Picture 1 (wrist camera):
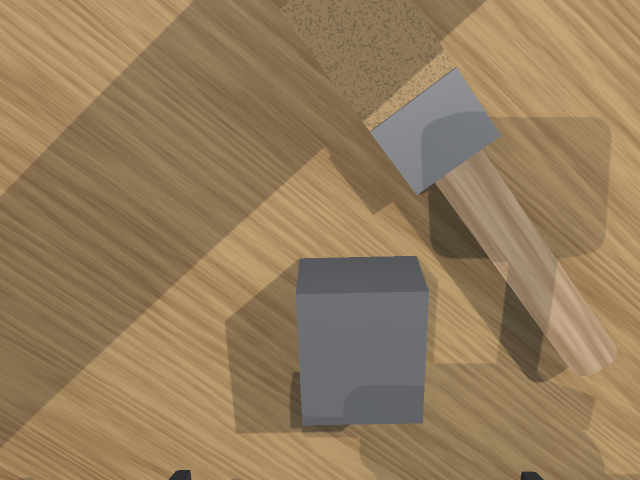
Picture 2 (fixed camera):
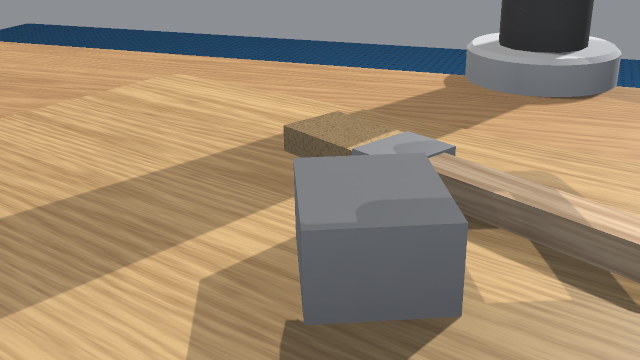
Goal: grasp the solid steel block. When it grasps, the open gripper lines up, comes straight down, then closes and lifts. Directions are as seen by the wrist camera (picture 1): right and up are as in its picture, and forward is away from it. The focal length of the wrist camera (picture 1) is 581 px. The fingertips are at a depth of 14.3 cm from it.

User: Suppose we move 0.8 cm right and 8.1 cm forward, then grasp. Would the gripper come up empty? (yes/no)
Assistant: no

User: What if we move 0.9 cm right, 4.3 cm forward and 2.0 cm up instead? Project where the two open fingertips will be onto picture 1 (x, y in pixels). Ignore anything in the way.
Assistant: (248, 357) and (501, 358)

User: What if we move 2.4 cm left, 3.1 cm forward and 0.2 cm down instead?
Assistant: (132, 441) and (403, 442)

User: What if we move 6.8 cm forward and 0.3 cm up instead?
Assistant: (232, 390) and (455, 391)

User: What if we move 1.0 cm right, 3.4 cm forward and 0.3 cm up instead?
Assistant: (247, 420) and (513, 421)

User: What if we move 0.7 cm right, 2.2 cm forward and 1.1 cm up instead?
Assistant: (232, 405) and (517, 406)

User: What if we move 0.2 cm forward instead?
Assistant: (192, 472) and (518, 474)
